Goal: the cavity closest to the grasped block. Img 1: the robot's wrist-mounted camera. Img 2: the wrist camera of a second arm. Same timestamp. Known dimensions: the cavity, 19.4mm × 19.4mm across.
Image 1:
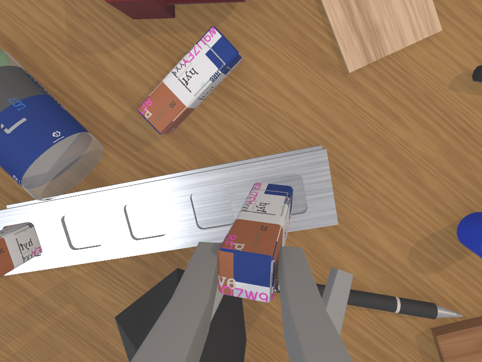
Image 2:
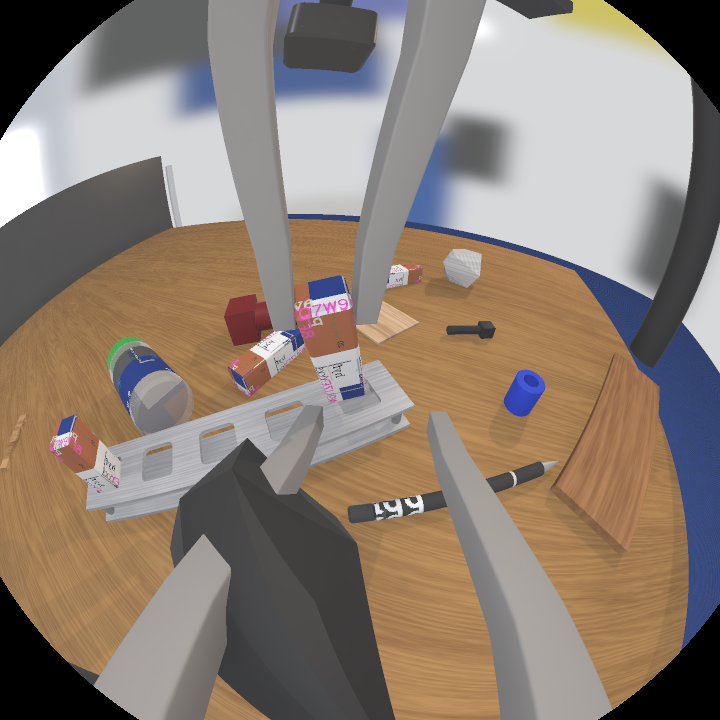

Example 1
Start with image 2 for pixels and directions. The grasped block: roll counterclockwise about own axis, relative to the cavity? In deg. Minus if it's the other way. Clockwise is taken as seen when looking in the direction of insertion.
-14
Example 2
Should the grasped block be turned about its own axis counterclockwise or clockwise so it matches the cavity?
counterclockwise
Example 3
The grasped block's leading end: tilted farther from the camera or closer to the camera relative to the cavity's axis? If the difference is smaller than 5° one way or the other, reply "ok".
farther
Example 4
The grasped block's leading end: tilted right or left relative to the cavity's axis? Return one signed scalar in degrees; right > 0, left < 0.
6
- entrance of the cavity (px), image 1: (284, 196)
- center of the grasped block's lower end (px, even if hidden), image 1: (272, 201)
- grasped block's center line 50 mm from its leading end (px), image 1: (246, 271)
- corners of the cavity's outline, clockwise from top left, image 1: (260, 180), (301, 173), (308, 212), (267, 219)
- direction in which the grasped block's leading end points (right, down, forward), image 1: [0.24, -0.37, 0.89]
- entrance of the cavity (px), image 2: (356, 395)
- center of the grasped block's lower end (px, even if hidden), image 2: (344, 383)
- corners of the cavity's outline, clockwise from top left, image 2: (330, 388), (365, 376), (383, 402), (346, 417)
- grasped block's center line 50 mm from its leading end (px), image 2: (322, 300)
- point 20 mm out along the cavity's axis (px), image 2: (355, 365)
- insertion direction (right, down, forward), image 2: [-0.02, 0.75, 0.66]
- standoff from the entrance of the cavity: 9.8 mm
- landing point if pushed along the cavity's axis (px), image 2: (345, 397)
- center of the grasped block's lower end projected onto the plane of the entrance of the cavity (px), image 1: (272, 195)
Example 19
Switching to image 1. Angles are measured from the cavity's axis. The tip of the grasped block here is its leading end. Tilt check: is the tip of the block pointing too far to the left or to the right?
right
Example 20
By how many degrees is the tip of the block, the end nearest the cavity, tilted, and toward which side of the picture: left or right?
8° to the right
